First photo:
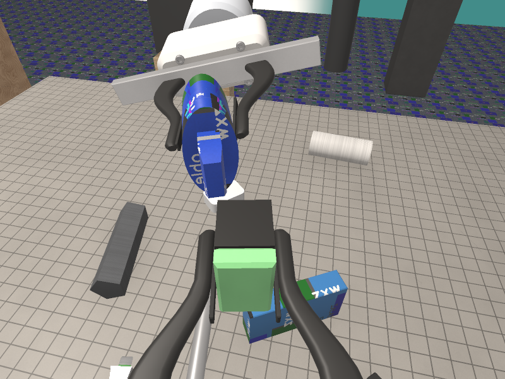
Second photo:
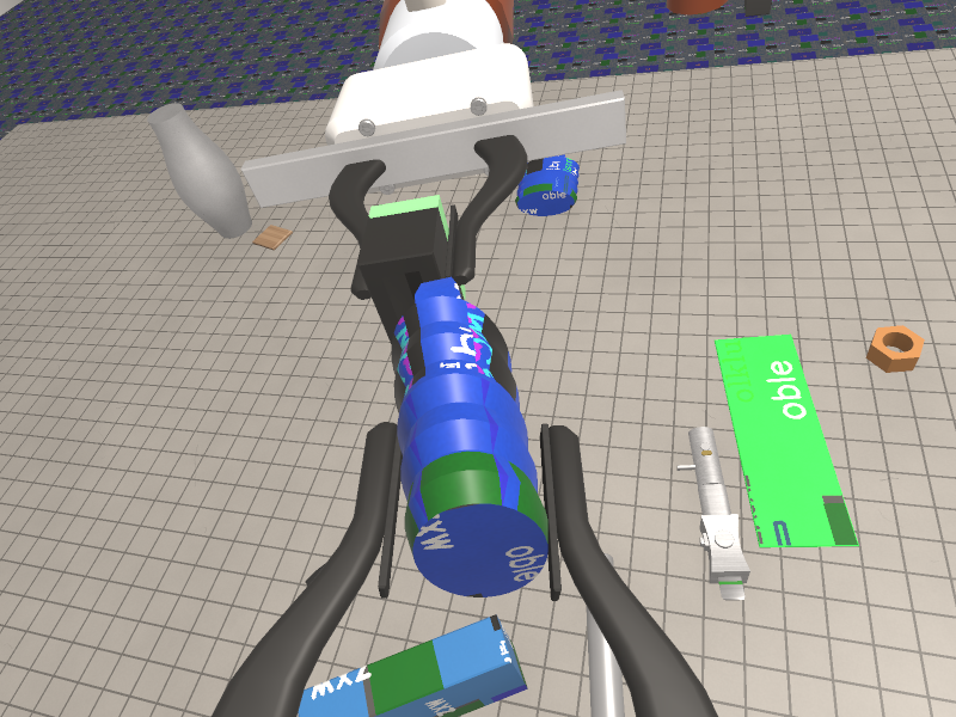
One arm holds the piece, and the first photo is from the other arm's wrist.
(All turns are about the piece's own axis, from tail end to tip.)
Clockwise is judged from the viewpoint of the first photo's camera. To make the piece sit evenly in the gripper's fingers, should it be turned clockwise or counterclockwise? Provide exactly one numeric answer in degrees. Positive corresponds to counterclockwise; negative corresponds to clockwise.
10
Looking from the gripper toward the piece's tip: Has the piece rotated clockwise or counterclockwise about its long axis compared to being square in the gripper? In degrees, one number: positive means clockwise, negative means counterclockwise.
-10
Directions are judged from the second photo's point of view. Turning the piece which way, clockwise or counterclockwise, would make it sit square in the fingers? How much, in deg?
10° clockwise
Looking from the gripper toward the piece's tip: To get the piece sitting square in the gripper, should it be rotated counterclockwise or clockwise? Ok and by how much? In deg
10° clockwise
